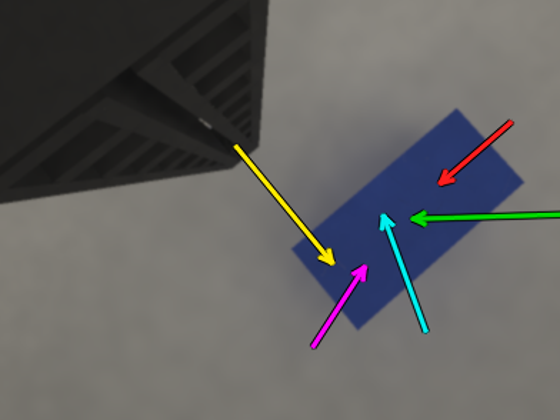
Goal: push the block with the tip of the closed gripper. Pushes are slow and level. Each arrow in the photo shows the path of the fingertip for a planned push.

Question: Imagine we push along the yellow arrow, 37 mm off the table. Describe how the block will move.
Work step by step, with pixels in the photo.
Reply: The push goes from (236, 146) to (331, 262).
In the photo, it goes mostly down.
The center of mass is at (400, 217). Projected to the push's height, it's at (405, 216).
The push's line passes left of the center of mass.
Pushing down, left of the center of mass, turns it counterclockwise.
Answer: It slides, and turns counterclockwise by about 20° (seen from above).
